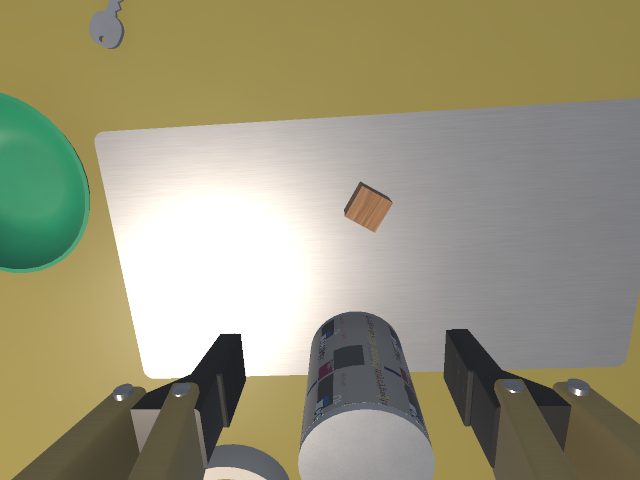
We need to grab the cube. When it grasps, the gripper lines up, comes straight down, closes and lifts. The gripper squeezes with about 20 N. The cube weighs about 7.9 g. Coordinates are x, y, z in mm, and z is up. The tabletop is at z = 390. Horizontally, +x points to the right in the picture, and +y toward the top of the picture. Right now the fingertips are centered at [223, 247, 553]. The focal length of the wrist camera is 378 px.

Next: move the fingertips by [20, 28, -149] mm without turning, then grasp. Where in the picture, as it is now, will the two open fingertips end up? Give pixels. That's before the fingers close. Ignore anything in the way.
[319, 199] and [417, 195]

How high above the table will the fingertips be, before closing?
14 mm

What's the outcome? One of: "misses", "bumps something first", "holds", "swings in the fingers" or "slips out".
holds

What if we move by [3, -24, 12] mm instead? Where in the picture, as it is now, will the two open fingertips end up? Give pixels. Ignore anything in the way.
[249, 441] and [457, 440]

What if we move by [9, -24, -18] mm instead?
[279, 382] and [449, 380]
